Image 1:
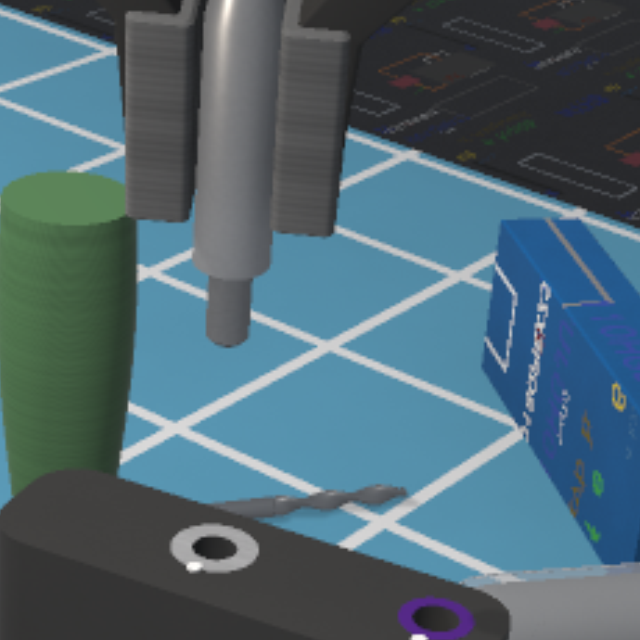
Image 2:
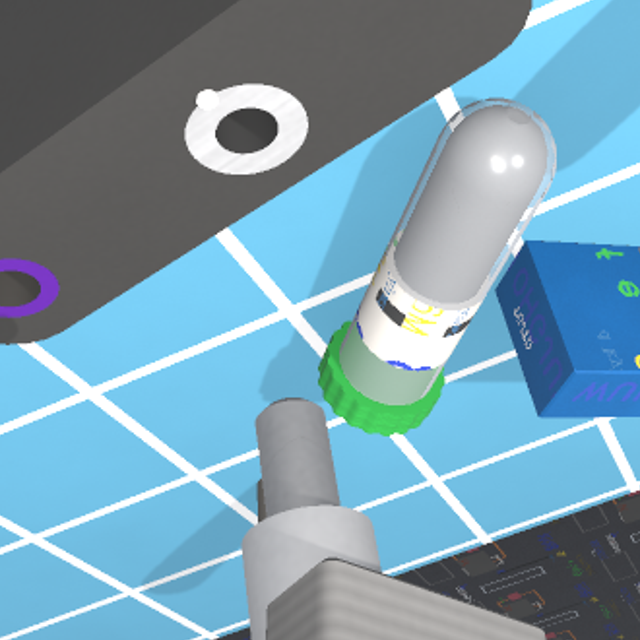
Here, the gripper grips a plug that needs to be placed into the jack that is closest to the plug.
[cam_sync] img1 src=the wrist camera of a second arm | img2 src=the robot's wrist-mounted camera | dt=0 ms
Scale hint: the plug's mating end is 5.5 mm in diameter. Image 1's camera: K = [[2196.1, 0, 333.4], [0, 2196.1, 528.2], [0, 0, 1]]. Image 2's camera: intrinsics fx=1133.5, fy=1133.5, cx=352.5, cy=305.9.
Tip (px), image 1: (226, 339)
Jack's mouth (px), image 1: (214, 548)
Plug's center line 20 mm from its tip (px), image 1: (235, 194)
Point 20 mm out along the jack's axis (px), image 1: (222, 417)
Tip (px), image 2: (288, 411)
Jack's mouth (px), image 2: (247, 131)
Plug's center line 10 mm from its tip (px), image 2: (305, 525)
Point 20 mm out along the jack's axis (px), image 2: (279, 295)
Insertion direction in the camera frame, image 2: [-0.19, -0.79, 0.58]
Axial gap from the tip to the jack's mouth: 31.9 mm
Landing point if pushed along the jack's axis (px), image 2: (234, 126)
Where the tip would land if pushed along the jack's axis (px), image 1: (213, 553)
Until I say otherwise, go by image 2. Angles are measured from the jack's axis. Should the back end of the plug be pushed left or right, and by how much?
Right, 2°
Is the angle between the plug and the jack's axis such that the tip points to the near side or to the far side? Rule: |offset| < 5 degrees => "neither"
neither
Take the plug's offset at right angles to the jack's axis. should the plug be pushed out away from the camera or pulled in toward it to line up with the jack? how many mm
pushed out away from the camera, 0.8 mm
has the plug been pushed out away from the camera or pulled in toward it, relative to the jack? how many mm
pulled in toward the camera, 0.8 mm
